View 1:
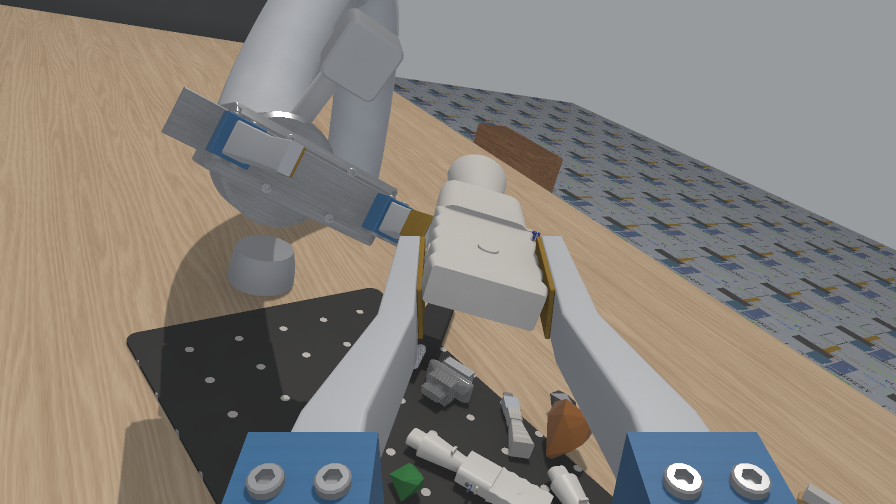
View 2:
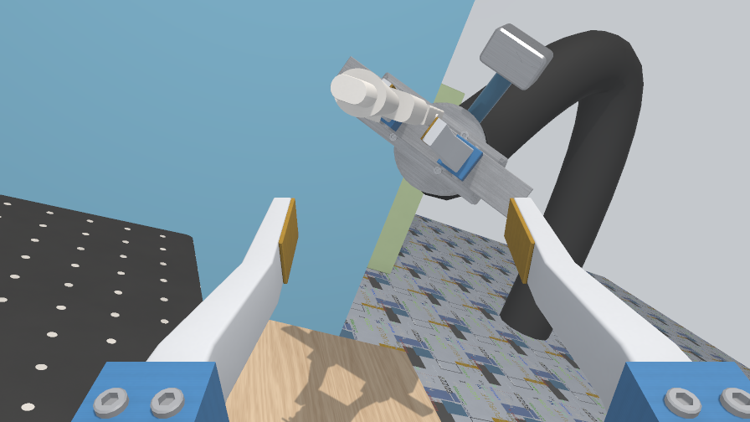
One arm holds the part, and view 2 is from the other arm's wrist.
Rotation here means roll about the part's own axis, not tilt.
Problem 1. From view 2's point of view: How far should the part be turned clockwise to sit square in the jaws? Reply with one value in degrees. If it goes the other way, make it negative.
17

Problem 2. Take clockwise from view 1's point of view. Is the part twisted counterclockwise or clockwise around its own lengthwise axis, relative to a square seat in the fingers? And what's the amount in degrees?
Clockwise, 17 degrees

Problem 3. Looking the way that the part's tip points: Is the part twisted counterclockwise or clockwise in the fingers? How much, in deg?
Clockwise, 17 degrees
